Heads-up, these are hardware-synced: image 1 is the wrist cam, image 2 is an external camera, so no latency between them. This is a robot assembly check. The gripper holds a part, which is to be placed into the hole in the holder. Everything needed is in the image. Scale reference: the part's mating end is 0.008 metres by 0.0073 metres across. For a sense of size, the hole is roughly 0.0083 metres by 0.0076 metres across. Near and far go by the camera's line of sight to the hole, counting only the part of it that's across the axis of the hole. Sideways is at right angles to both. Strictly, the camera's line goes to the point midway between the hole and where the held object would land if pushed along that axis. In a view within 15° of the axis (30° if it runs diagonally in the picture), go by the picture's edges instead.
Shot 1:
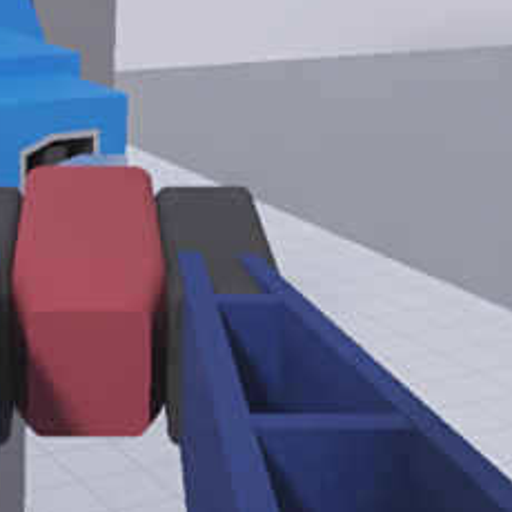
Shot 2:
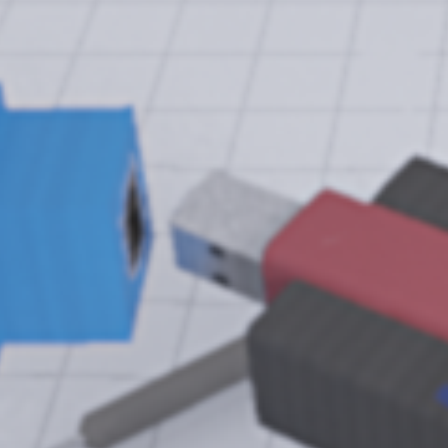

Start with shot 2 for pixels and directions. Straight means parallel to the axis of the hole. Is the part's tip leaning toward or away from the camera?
It's leaning away from the camera.
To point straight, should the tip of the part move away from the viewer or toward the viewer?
toward
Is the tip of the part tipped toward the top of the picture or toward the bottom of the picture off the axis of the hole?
up
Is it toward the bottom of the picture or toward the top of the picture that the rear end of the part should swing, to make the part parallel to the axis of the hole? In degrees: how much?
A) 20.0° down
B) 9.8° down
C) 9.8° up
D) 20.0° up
D
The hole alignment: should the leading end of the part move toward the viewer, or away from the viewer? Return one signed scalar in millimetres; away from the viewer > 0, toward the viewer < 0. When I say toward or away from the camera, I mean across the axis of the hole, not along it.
-0.1
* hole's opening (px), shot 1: x=59, y=180
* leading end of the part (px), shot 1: x=89, y=194
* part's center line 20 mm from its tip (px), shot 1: x=89, y=262
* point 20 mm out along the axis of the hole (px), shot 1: x=170, y=231
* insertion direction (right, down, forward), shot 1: [-0.51, -0.25, 0.83]
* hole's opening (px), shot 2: x=133, y=223
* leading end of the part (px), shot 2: x=193, y=221
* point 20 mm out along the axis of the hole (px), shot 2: x=344, y=218
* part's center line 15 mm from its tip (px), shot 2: x=324, y=276
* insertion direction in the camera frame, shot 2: [-1.00, 0.03, 0.09]
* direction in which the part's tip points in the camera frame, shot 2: [-0.83, -0.26, 0.50]
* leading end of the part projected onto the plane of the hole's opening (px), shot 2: x=133, y=223
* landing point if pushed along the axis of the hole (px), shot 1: x=59, y=180
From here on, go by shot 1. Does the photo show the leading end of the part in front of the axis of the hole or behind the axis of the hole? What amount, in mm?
0.1 mm behind
